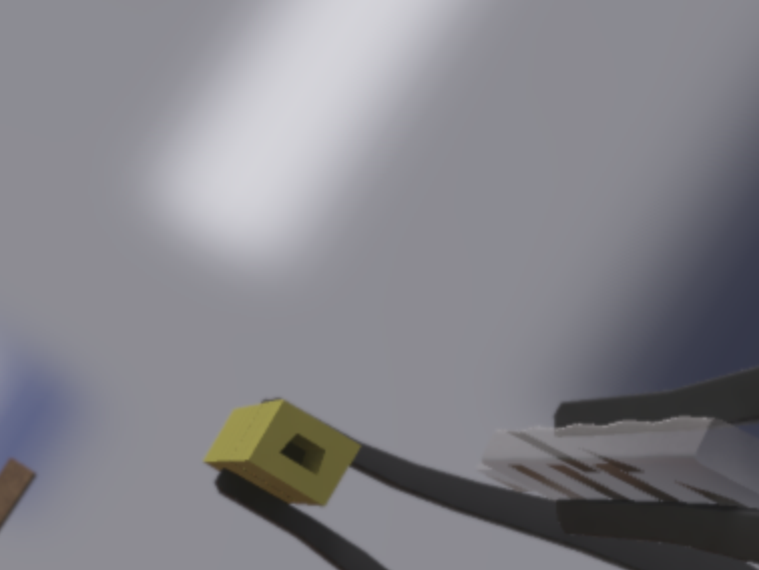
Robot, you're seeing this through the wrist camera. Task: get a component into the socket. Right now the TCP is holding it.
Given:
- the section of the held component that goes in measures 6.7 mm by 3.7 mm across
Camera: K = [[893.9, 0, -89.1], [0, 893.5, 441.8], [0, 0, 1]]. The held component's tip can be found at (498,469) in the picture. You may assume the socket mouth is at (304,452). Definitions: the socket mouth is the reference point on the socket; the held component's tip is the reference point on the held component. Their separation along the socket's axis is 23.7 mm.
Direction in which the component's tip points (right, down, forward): [-0.01, 0.03, 1.00]
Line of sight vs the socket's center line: 24.2 degrees
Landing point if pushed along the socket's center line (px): (406,469)
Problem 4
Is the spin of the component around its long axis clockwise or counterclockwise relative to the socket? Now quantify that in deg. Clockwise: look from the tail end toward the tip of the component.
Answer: 3.7 degrees counterclockwise
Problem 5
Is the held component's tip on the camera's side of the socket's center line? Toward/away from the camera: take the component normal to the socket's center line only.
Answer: No
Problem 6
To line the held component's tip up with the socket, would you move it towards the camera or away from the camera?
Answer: Towards
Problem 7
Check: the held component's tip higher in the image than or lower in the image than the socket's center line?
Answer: Lower
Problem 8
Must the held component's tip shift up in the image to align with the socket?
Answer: Yes
